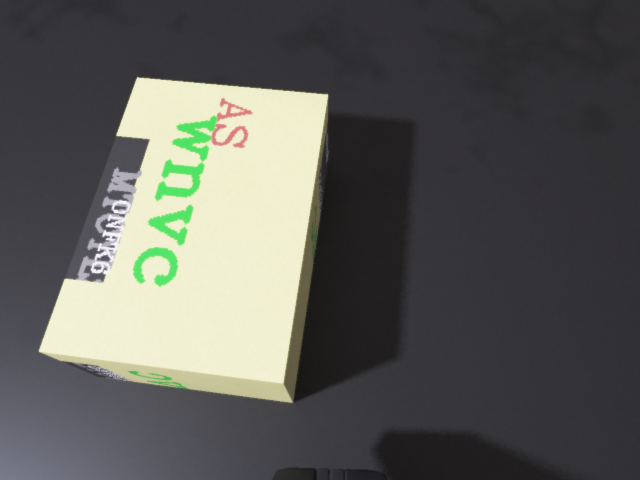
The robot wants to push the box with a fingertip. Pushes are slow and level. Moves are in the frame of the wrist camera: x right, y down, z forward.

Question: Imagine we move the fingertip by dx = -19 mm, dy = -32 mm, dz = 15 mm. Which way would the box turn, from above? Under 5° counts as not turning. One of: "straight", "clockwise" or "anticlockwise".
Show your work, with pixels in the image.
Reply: The push goes from (330, 475) to (238, 292).
In the image, it goes mostly up.
The center of mass is at (213, 235). Projected to the push's height, it's at (205, 221).
The push's line passes through the center of mass.
Pushing up, through the center of mass, slides it with almost no turn.
Answer: straight

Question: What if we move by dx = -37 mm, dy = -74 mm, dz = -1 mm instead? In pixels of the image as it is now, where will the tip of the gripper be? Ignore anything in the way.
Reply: (128, 66)

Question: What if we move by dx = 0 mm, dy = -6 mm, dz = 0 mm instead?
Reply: (330, 443)
